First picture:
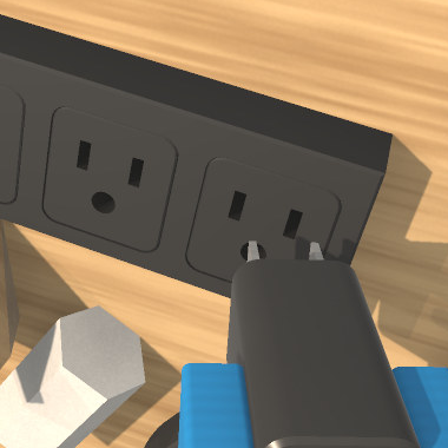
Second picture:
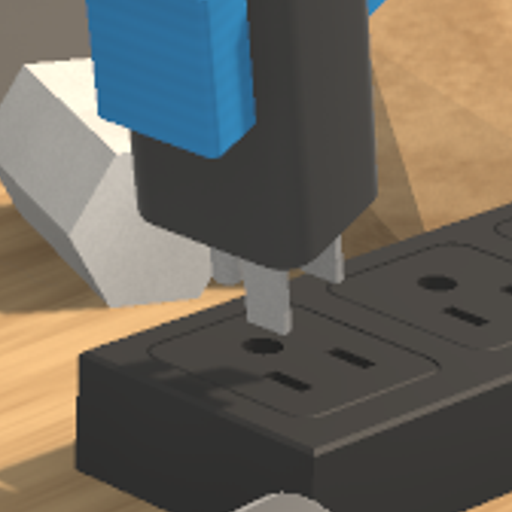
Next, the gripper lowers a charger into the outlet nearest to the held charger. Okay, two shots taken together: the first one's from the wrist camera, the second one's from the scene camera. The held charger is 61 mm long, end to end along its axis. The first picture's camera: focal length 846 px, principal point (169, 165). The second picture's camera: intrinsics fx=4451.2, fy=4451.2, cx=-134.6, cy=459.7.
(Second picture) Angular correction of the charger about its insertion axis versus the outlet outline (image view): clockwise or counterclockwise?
clockwise
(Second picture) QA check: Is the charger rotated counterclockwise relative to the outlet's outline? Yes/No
Yes
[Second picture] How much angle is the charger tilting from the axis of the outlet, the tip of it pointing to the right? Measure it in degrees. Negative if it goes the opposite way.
6
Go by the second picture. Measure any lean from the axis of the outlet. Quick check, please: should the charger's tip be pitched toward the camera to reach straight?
Yes
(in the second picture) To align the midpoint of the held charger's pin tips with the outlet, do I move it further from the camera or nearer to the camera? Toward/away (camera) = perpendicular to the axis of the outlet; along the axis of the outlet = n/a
further
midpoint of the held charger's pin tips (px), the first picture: (279, 274)
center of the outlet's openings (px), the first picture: (259, 233)
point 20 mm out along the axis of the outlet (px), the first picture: (238, 287)
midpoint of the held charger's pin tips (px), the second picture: (264, 289)
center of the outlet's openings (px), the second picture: (293, 358)
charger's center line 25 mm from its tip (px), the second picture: (253, 145)
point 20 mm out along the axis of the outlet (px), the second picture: (300, 225)
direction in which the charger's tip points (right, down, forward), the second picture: [0.12, 0.75, 0.65]
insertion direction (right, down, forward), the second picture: [-0.01, 0.91, 0.41]
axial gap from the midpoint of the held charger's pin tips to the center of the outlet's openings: 12.4 mm
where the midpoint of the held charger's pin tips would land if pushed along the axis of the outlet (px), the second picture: (260, 372)
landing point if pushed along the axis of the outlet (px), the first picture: (290, 241)
